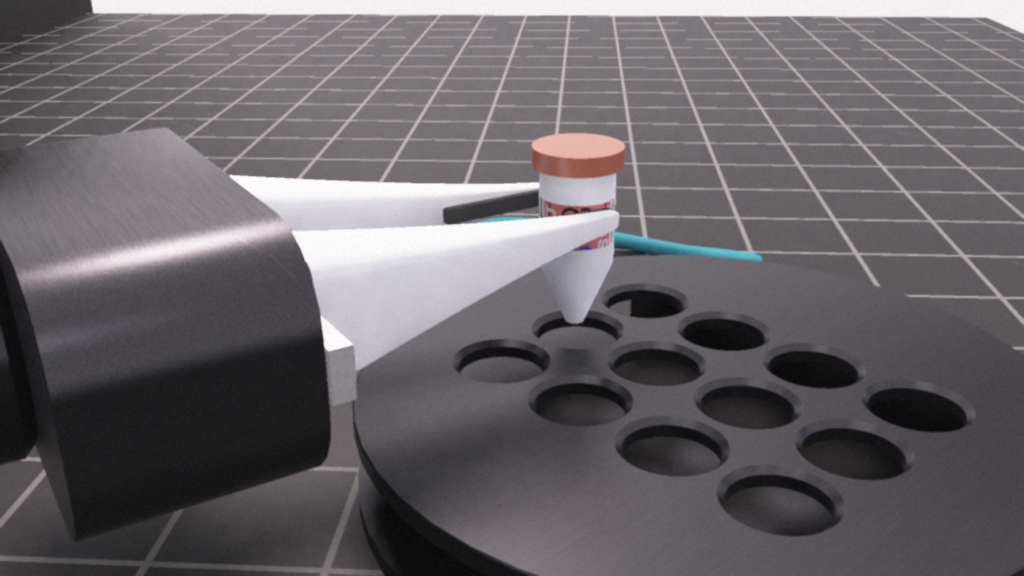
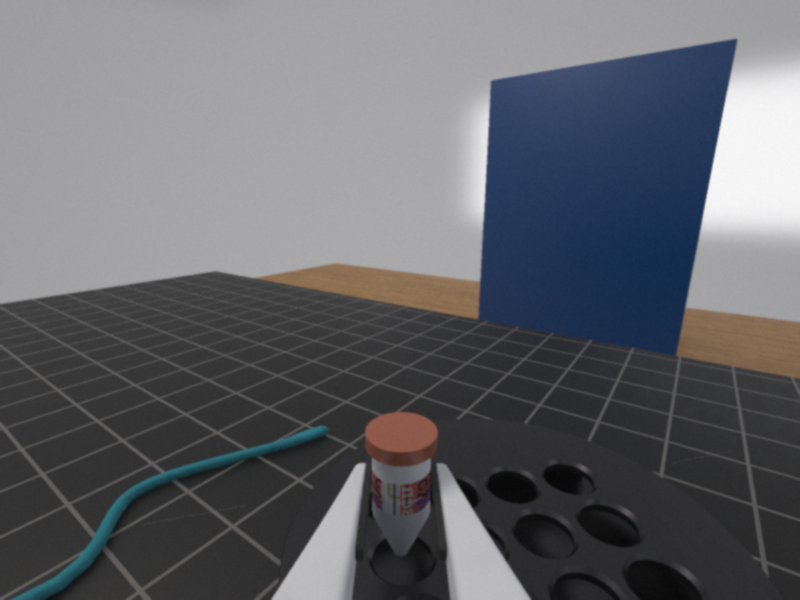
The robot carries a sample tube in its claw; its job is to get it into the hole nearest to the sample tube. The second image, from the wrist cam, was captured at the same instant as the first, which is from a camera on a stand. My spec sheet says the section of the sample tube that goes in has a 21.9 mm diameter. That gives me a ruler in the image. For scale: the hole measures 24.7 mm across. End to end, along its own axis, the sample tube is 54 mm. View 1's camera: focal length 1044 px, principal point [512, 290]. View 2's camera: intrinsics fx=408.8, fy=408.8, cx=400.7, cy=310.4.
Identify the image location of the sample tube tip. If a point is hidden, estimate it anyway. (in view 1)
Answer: [574, 319]

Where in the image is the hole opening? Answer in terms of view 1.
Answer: [577, 328]

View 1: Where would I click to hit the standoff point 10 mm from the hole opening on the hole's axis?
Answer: [578, 298]

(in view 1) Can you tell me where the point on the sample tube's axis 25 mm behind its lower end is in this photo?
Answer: [576, 242]

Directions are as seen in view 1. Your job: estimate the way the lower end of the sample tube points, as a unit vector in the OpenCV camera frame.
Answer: [0.00, 0.92, 0.40]

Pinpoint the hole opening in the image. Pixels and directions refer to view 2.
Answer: [402, 554]

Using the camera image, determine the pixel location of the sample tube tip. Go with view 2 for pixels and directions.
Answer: [400, 550]

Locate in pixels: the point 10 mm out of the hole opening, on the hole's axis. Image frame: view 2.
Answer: [402, 534]

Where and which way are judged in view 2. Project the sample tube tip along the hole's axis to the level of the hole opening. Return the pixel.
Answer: [400, 556]

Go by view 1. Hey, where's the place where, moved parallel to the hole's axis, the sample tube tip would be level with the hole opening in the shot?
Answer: [574, 328]

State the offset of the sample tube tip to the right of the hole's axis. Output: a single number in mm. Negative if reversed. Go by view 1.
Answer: -1.1

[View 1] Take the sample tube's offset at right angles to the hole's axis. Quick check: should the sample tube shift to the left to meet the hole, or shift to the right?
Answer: It should shift to the right.

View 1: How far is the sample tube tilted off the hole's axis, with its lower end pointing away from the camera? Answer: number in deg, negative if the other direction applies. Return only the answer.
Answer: 0

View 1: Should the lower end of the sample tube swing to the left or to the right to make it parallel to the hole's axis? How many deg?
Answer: 0 degrees
